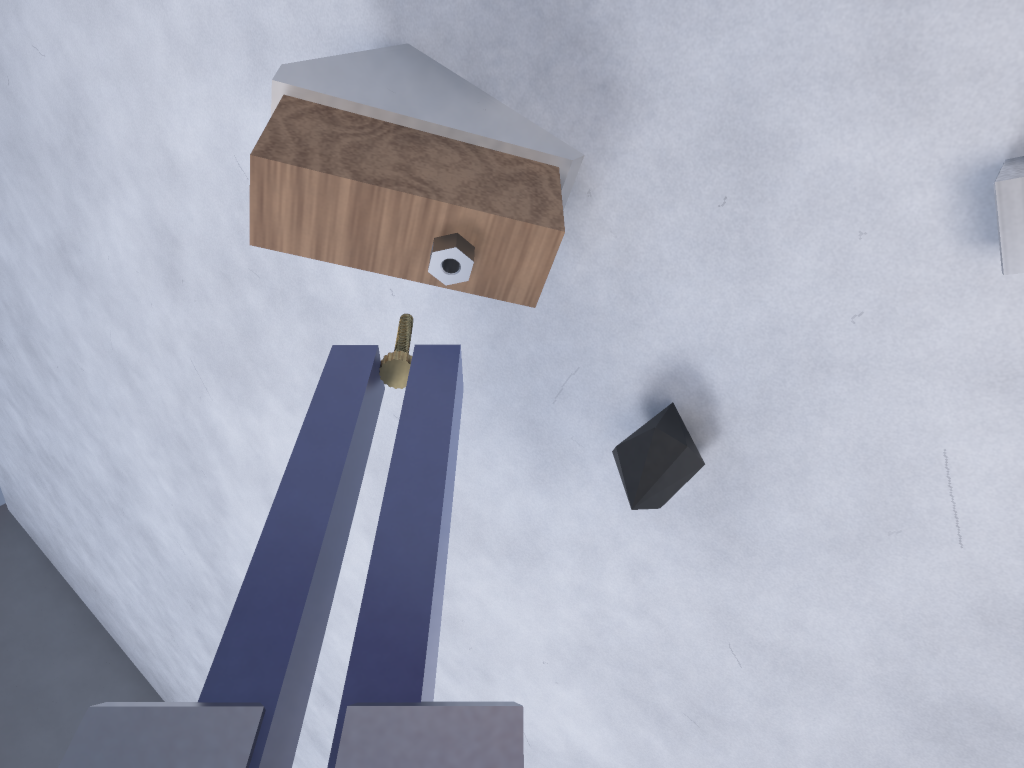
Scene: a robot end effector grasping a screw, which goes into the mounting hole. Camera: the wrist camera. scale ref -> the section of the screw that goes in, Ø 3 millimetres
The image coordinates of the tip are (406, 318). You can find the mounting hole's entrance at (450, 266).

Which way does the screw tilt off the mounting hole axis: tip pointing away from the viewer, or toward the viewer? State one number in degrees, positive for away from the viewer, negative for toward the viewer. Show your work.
Tip at (406, 318)
10 mm back along its center line: (402, 346)
If it were straight, that would be at (401, 351)
The difference has a component of 5.0 px toward the viewer
At about 3.6 px/mm, that's 5.0 / 3.6 = 1.4 mm
Its rear end leans asin(1.4 / 10) = 8° that way, so its tip points away from the viewer
So: +8
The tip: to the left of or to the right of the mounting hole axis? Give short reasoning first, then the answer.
Tip at (406, 318), mounting hole at (450, 266)
Gap along the axis ≈ 18.3 mm
Pushed straight in, it lands at (415, 267)
Its miss has a component of 34.9 px to the left
Scale that way ≈ 4.38 px/mm
Offset = 34.9 / 4.38 = 8.0 mm
So: left
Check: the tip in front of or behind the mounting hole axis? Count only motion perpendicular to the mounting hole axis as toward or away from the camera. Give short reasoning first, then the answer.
Tip at (406, 318), mounting hole at (450, 266)
Gap along the axis ≈ 18.3 mm
Pushed straight in, it lands at (415, 267)
Its miss has a component of 5.8 px away from the viewer
Scale that way ≈ 3.52 px/mm
Offset = 5.8 / 3.52 = 1.6 mm
So: behind
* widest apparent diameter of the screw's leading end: 14 px
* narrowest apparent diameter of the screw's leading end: 12 px
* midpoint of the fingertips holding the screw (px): (400, 362)
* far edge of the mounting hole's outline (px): (449, 274)
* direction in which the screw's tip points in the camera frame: [-0.03, -0.62, 0.79]
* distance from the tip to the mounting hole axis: 8.1 mm
